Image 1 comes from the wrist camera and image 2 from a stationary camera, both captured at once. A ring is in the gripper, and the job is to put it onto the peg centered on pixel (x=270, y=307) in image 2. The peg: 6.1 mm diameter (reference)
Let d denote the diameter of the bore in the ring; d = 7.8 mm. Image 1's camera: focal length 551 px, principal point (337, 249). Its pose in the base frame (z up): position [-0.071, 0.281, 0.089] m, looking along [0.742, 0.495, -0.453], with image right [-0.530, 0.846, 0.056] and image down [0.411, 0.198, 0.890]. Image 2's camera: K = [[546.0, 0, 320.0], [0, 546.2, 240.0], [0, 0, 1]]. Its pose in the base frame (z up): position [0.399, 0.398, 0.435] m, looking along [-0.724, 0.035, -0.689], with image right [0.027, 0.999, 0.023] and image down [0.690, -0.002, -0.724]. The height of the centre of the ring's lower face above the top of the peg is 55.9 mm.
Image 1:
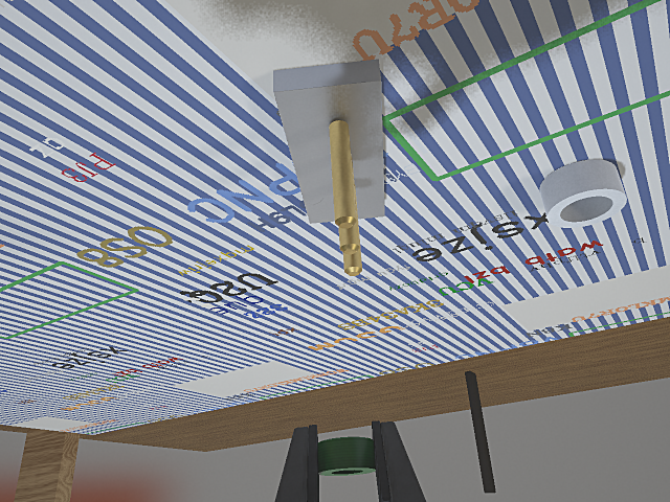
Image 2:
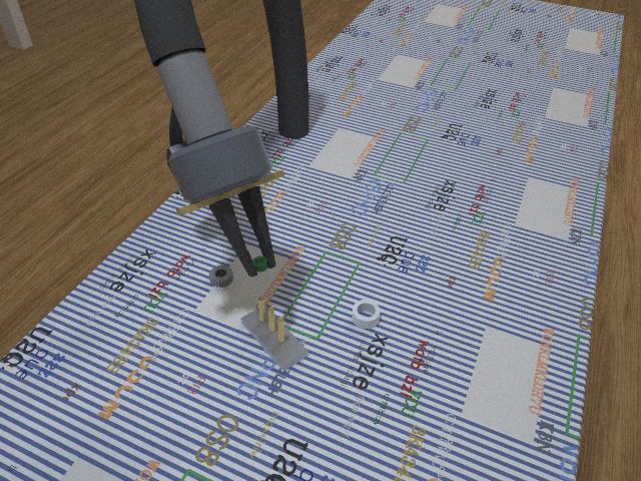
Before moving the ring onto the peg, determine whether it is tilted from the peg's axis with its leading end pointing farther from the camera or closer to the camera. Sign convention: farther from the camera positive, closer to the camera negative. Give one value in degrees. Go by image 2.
-2
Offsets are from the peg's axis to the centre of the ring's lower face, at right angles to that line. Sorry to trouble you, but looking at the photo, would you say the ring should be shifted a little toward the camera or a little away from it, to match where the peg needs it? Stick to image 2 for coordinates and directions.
toward
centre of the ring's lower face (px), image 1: (345, 441)
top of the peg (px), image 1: (350, 251)
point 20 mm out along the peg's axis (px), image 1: (354, 313)
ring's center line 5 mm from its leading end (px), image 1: (346, 463)
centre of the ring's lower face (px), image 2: (260, 266)
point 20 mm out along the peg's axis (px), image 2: (270, 294)
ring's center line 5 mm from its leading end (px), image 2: (260, 263)
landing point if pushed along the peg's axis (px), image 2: (263, 305)
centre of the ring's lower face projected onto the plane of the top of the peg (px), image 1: (333, 243)
